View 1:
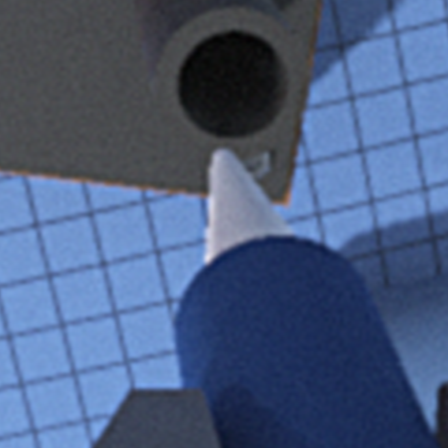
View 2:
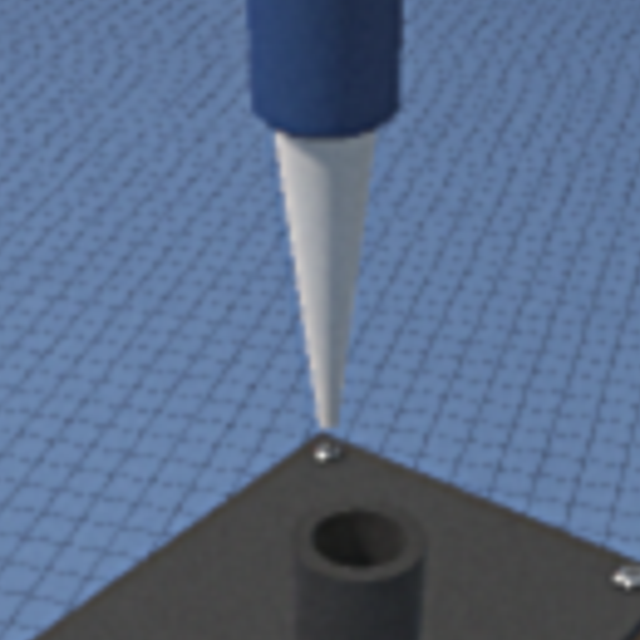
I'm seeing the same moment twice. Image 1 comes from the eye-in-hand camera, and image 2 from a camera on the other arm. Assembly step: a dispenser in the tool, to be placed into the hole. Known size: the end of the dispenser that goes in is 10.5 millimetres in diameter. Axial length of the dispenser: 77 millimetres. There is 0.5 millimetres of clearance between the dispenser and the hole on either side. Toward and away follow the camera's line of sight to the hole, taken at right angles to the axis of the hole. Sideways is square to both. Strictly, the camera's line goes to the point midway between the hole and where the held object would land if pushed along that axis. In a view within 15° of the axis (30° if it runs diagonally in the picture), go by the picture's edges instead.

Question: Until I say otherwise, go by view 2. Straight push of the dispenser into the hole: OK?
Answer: No. Swing the dispenser's tail end 2° further from the camera, pivoting on its tip. Shift the dispenser 4 mm to the right and 1 mm further from the camera. Then slide it straight in.
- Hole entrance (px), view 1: (232, 85)
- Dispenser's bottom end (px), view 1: (223, 159)
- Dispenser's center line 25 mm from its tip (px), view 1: (254, 261)
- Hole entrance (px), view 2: (359, 538)
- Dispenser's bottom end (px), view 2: (329, 423)
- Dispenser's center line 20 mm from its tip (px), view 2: (327, 265)
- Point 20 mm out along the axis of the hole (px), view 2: (362, 393)
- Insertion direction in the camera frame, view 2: [-0.02, 0.82, 0.57]
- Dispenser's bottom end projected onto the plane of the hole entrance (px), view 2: (327, 544)
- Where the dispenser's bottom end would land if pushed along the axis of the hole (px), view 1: (207, 112)
